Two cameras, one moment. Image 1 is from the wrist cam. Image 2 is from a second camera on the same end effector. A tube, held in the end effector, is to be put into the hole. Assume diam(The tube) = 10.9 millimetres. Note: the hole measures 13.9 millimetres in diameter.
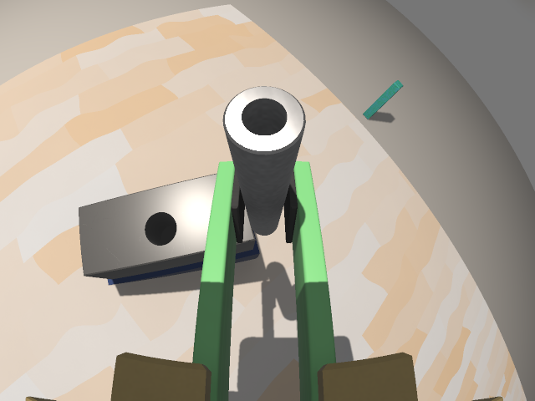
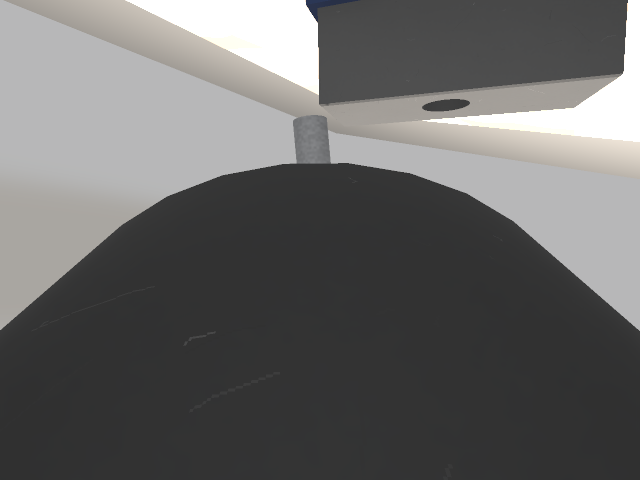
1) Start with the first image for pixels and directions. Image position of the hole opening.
(160, 228)
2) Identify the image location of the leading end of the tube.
(264, 221)
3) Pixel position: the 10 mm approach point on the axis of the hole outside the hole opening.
(152, 222)
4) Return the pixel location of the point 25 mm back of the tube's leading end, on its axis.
(264, 205)
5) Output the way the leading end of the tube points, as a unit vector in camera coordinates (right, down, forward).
[0.00, 0.29, 0.96]
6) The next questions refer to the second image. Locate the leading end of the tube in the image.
(309, 120)
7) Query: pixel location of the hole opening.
(445, 105)
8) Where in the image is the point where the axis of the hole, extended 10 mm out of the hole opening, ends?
(445, 139)
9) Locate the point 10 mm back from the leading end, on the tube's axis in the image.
(312, 152)
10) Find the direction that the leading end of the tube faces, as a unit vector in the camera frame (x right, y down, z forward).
[-0.09, -1.00, -0.04]
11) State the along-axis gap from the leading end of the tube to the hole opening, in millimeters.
2.6 mm
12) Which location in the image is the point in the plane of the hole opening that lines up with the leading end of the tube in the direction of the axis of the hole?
(309, 112)
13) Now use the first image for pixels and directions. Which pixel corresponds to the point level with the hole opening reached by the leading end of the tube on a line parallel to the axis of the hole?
(263, 223)
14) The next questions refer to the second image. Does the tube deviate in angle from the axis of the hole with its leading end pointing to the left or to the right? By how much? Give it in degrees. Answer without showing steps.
left, 5°
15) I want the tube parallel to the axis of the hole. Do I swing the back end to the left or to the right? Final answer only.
left
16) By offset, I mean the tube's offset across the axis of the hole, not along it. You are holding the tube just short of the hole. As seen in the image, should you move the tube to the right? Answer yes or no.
Yes
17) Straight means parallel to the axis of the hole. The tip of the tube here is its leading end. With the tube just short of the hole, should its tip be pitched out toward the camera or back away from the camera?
Out toward the camera
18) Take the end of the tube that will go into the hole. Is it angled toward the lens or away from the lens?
Away from the lens
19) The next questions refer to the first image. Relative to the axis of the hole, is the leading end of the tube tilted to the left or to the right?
right
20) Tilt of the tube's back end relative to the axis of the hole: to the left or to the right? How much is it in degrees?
left, 4°
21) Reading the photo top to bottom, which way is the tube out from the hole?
Toward the top
